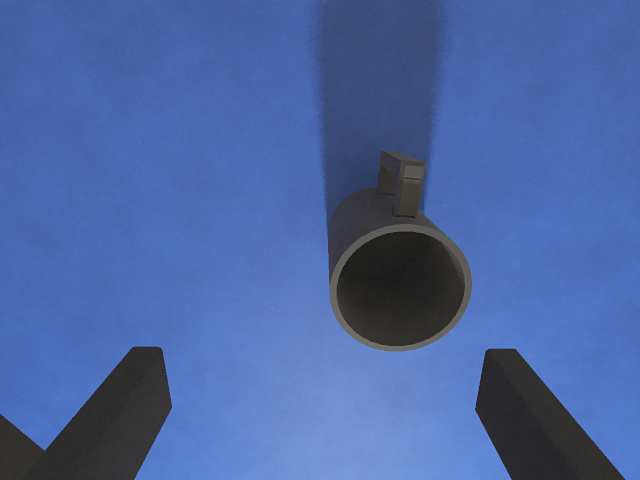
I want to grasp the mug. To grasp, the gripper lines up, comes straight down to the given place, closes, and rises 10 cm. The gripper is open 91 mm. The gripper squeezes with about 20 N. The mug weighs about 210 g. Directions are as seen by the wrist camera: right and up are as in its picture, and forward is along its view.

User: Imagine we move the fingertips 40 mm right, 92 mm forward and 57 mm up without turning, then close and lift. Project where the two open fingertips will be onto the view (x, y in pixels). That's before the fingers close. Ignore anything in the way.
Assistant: (311, 210) and (475, 210)

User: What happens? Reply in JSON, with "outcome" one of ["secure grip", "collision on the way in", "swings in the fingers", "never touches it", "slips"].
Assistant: {"outcome": "secure grip"}

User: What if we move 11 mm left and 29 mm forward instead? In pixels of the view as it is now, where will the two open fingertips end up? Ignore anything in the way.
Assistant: (171, 348) and (414, 349)

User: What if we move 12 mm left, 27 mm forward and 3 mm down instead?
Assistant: (167, 358) and (414, 360)
